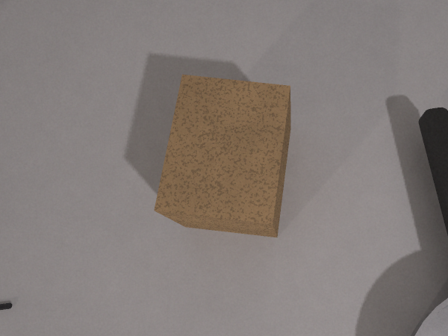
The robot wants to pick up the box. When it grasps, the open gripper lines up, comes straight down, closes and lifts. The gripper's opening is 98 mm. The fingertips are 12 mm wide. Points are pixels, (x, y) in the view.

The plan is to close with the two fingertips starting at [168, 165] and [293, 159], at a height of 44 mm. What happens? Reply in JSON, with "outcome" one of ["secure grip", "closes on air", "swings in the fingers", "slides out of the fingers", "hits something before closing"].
{"outcome": "secure grip"}
